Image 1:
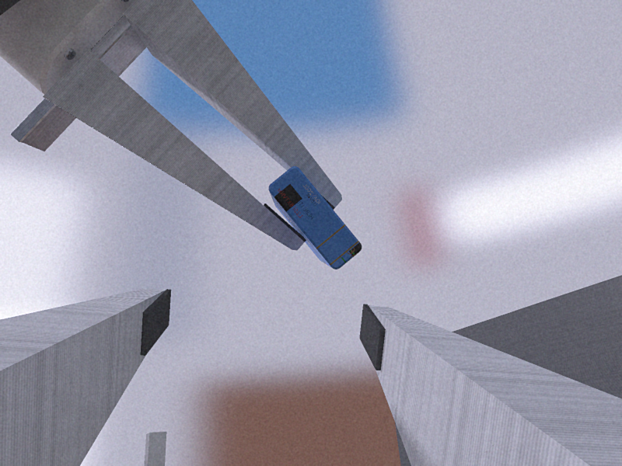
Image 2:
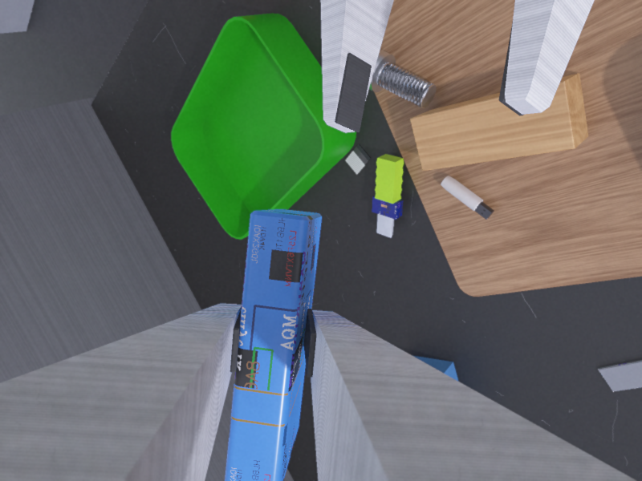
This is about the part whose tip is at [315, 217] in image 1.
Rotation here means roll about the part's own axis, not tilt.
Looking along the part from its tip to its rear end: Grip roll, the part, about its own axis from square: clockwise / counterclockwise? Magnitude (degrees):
Clockwise, 9 deg
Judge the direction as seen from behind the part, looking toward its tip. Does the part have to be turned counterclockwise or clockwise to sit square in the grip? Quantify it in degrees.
Clockwise, 9 deg
